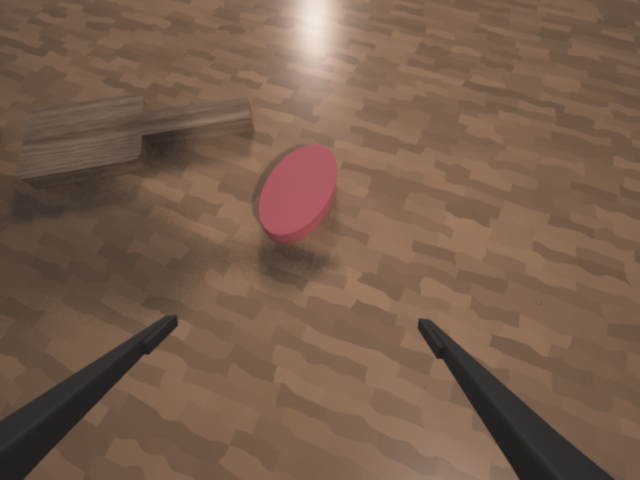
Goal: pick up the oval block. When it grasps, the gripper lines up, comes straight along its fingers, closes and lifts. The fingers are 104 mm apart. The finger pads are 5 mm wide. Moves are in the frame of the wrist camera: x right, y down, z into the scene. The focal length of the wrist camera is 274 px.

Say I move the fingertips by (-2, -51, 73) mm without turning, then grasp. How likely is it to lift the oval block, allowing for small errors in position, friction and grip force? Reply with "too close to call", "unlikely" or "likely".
too close to call
